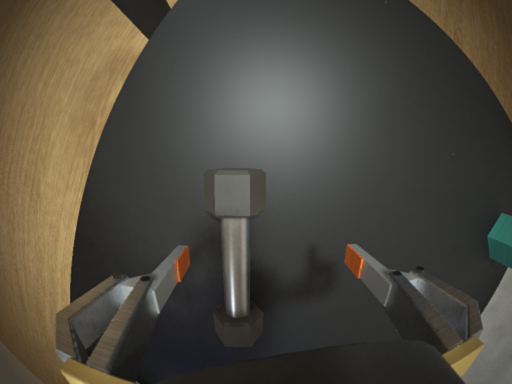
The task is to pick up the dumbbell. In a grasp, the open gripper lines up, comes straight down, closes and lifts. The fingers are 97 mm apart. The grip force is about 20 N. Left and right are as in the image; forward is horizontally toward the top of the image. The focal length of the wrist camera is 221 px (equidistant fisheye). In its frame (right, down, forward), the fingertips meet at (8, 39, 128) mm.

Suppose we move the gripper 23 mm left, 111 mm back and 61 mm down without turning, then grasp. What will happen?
It swings in the fingers, since they grip too far from its center of mass.

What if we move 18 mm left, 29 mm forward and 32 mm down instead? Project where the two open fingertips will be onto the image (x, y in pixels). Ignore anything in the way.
(175, 198) and (309, 198)

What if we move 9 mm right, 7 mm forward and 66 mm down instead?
(218, 216) and (327, 215)
